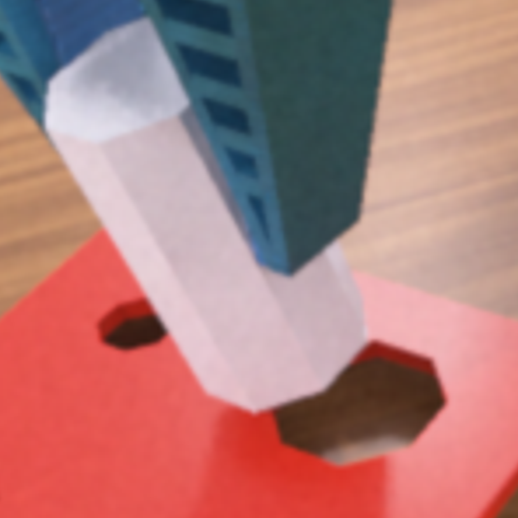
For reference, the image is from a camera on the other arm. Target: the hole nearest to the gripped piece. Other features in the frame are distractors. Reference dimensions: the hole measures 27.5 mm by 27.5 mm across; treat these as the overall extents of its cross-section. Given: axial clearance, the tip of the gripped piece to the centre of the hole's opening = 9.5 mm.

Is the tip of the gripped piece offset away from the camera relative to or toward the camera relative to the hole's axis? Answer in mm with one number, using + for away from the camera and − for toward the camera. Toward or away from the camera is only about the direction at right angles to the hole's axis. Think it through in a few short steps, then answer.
Tip at [285, 343], hole at [358, 400]
Gap along the axis ≈ 9.5 mm
Pushed straight in, it lands at [296, 388]
Its miss has a component of 24.7 px away from the camera
Scale that way ≈ 4.09 px/mm
Offset = 24.7 / 4.09 = 6.0 mm
Answer: +6.0

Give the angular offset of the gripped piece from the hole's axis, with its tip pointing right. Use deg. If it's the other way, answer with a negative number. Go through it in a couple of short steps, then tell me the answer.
Tip at [285, 343]
50 mm back along its center line: [141, 76]
If it were straight, that would be at [212, 56]
The difference has a component of 74.5 px left
At about 7.51 px/mm, that's 74.5 / 7.51 = 9.9 mm
Its top leans asin(9.9 / 50) = 11° that way, so its tip points right
Answer: +11

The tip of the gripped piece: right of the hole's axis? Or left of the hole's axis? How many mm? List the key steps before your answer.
Tip at [285, 343], hole at [358, 400]
Gap along the axis ≈ 9.5 mm
Pushed straight in, it lands at [296, 388]
Its miss has a component of 57.1 px left
Scale that way ≈ 6.2 px/mm
Offset = 57.1 / 6.2 = 9.2 mm
Answer: left, 9.2 mm

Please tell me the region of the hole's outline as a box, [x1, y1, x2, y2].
[270, 341, 446, 462]

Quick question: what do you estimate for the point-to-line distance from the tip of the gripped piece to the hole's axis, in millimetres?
11.0 mm
